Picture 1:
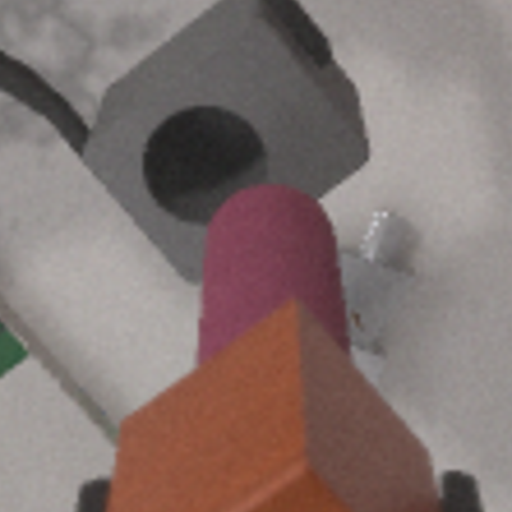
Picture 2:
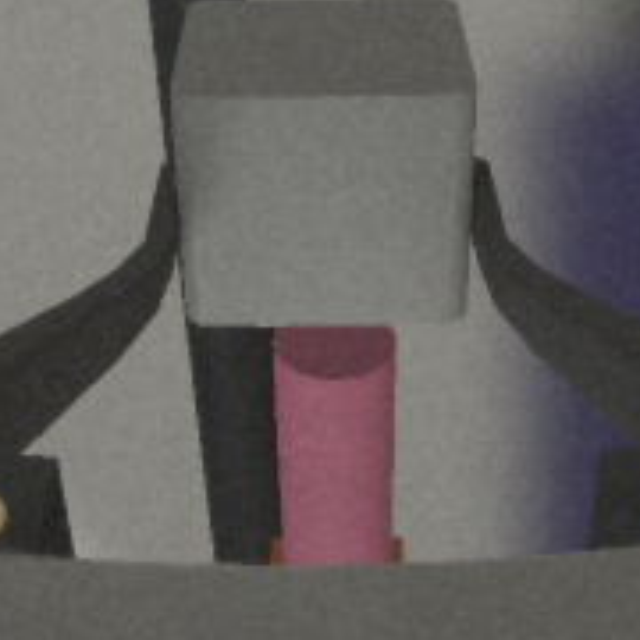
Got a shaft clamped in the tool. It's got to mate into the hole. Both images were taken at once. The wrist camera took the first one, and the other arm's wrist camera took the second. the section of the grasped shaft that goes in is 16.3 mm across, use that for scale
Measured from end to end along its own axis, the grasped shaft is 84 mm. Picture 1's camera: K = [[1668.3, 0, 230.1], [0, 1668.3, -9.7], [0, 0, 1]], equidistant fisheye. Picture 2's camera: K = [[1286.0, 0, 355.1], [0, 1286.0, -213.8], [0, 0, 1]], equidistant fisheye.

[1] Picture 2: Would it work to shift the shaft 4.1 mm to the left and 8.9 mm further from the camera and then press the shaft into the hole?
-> No. That move goes the wrong way. Move the shaft 4.1 mm to the left and 8.9 mm nearer to the camera. Then push it straight in.
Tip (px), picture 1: (271, 246)
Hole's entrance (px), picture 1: (205, 166)
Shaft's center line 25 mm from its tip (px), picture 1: (273, 326)
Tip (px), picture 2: (334, 340)
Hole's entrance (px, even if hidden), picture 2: (300, 267)
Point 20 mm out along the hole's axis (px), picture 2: (303, 391)
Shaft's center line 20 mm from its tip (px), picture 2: (336, 446)
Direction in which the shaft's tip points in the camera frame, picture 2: [0.00, -0.97, -0.25]
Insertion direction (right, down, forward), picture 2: [0.00, -0.97, -0.24]
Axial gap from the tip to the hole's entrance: 18.6 mm
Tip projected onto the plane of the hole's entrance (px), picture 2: (333, 227)
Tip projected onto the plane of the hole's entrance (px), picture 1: (270, 197)
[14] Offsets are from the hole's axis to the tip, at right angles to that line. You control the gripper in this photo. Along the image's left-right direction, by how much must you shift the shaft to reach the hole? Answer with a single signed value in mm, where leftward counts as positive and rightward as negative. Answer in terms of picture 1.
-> +8.9 mm
